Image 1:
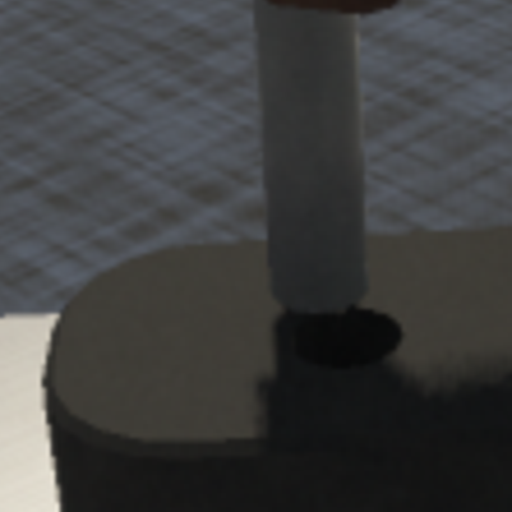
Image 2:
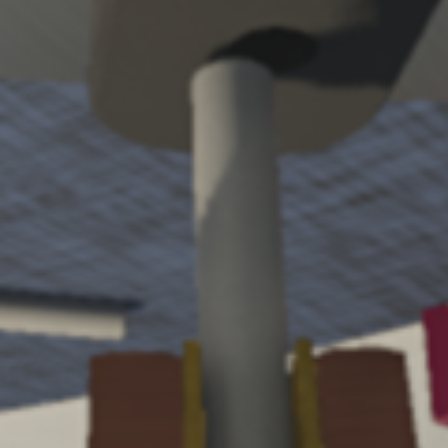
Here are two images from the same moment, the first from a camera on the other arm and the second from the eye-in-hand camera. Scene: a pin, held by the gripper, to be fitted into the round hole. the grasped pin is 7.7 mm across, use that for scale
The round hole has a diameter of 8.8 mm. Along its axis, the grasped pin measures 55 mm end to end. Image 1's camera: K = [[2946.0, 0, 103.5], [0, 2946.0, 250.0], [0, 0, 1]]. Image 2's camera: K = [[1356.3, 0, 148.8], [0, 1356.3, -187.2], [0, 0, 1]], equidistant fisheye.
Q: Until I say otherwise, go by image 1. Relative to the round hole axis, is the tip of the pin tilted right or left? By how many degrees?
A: 2° left
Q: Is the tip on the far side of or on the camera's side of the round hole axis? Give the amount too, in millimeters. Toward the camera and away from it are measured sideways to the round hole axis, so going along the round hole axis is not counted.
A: 4 mm to the far side
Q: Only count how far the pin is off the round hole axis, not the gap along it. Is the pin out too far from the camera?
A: Yes
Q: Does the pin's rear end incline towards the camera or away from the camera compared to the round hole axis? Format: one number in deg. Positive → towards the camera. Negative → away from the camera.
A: 0
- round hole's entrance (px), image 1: [346, 337]
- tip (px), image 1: [319, 301]
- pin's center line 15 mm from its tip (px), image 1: [311, 133]
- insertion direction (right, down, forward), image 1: [0.11, 0.86, 0.50]
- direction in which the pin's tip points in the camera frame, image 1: [0.08, 0.86, 0.50]
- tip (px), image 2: [232, 70]
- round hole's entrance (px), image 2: [273, 50]
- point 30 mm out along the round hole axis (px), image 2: [289, 349]
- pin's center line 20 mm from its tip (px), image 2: [240, 260]
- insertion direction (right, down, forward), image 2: [0.00, -0.76, 0.65]
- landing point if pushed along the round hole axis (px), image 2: [232, 59]
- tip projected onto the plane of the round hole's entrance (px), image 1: [321, 314]
